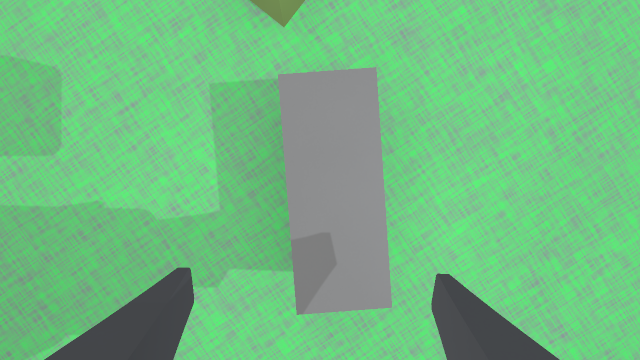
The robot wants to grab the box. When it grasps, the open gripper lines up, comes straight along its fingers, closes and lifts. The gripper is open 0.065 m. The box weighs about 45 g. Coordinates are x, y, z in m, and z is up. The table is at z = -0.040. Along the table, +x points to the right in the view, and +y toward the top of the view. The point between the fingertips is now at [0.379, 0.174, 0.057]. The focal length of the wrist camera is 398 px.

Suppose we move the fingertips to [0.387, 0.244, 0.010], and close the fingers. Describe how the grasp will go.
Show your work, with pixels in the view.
Open fingertips: [249, 62] and [421, 67]
Their height above the table: 0.050 m
Way in: clear.
The fingers overlap it by 0.008 m from their tips.
Width at the pads: 0.035 m
Once gripped, the pads press on it head-on.
Weight: about 45 g
Center of mass: [332, 187]
The pads can hold that.
Answer: It's held firmly, and lifts cleanly.
